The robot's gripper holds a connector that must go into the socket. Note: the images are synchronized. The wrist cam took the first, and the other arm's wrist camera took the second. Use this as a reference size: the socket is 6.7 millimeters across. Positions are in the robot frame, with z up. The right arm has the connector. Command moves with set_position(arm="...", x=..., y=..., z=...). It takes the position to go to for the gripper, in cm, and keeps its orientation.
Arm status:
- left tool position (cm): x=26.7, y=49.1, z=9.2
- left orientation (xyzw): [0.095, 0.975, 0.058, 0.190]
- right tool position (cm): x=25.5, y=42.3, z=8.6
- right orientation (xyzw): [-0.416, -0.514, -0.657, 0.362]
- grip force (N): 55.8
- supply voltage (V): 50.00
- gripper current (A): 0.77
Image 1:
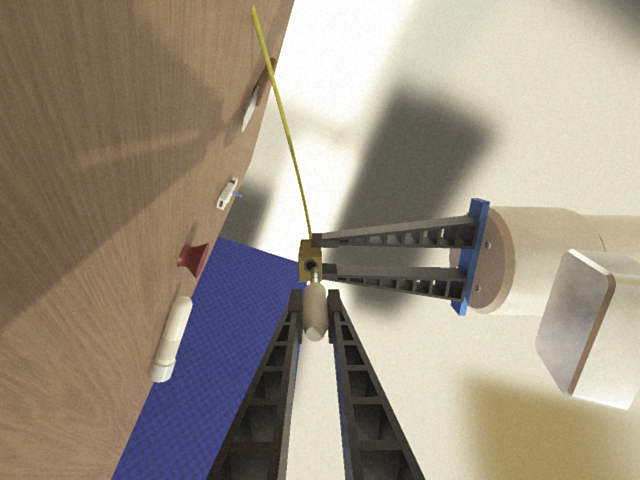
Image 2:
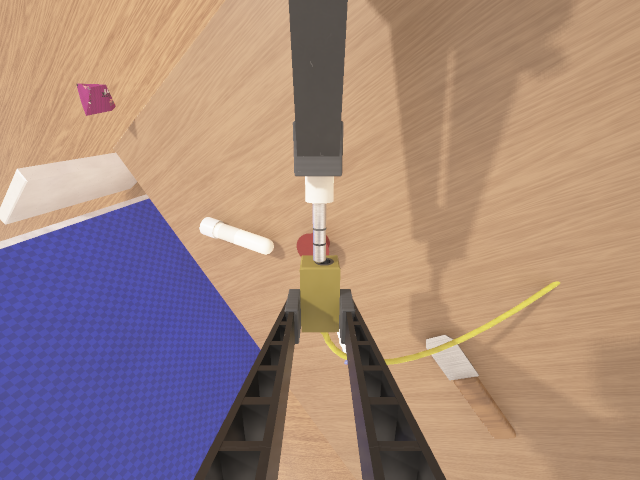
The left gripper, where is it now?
x=26.7, y=49.1, z=9.2

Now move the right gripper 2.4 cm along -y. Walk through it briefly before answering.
Now at x=25.5, y=42.3, z=8.6
Move by x=0.0, y=-2.4, z=0.0
x: 25.5 + 0.0 = 25.5
y: 42.3 - 2.4 = 39.9
z: 8.6 + 0.0 = 8.6
Final answer: set_position(arm="right", x=25.5, y=39.9, z=8.6)
